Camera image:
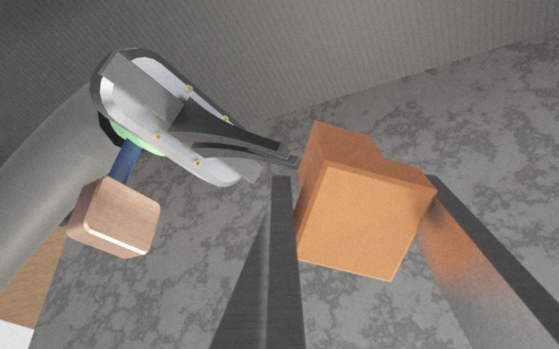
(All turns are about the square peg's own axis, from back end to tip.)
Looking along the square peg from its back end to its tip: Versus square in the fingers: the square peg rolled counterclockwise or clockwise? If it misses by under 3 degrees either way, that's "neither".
Clockwise

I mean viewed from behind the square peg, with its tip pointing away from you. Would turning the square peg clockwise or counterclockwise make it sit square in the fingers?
Counterclockwise
